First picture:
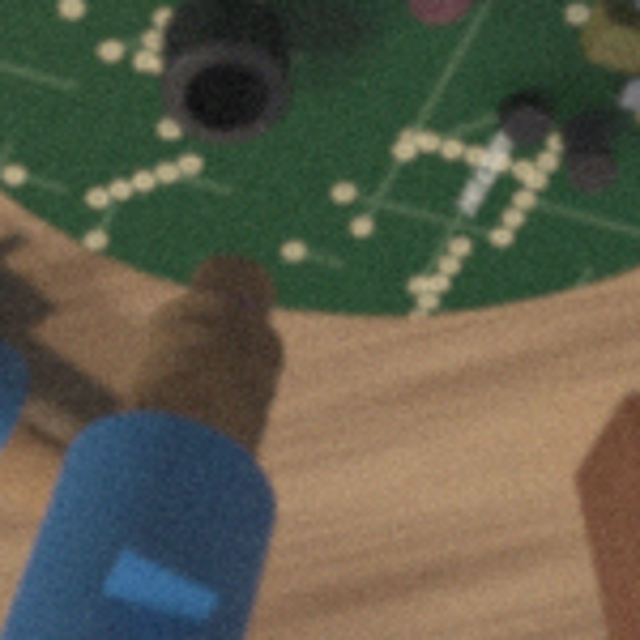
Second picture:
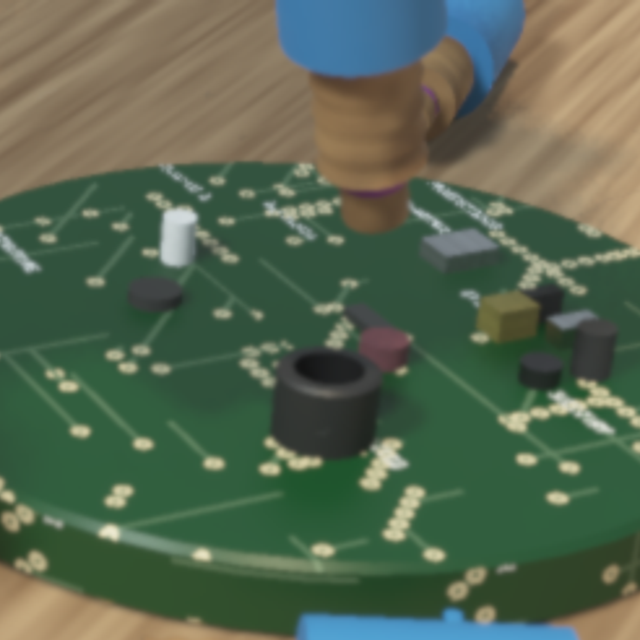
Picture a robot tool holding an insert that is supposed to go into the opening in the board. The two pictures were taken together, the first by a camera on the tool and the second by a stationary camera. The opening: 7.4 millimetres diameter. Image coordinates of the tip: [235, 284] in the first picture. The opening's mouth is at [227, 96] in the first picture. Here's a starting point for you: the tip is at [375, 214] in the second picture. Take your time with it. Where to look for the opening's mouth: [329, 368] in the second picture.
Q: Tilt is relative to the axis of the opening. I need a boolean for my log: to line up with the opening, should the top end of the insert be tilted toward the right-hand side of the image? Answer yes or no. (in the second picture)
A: yes
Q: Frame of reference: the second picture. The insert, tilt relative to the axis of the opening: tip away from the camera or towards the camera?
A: Away
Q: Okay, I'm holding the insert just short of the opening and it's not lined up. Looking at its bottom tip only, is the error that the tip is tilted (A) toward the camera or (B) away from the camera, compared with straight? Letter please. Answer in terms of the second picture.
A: B
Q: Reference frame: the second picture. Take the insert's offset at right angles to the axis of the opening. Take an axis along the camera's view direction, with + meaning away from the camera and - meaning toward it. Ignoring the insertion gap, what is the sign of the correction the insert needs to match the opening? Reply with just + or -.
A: +
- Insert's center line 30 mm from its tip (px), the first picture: [134, 604]
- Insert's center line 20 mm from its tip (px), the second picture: [363, 34]
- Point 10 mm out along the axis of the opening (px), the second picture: [338, 277]
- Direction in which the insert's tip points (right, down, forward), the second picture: [0.16, 0.71, 0.68]
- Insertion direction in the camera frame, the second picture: [-0.03, 0.84, 0.54]
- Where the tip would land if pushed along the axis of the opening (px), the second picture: [357, 380]
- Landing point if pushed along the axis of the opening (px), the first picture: [226, 130]
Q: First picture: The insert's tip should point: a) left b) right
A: a
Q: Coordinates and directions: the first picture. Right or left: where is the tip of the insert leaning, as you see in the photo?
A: right
